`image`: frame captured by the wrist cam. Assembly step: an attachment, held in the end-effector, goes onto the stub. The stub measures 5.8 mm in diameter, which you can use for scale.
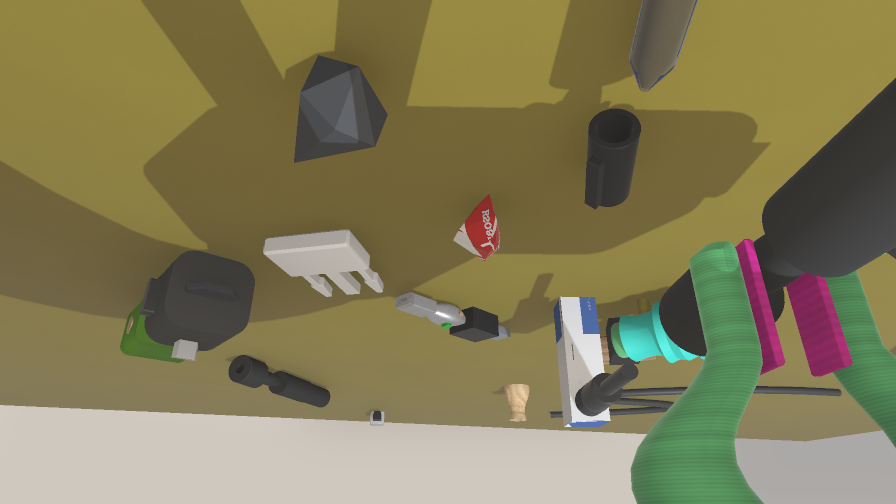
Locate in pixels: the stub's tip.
(629, 371)
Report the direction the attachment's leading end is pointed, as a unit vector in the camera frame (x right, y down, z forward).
[-0.02, 0.44, 0.90]
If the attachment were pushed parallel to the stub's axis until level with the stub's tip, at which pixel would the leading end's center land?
(607, 386)
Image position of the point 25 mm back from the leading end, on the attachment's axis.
(759, 272)
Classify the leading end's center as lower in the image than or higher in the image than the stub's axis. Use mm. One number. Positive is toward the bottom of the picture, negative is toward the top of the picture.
+5.3
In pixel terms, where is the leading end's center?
(698, 318)
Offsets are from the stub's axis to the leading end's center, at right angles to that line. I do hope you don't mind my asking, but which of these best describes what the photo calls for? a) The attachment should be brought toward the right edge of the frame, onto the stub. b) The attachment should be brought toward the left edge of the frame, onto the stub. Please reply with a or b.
a
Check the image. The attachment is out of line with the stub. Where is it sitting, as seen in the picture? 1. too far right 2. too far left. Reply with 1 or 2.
2
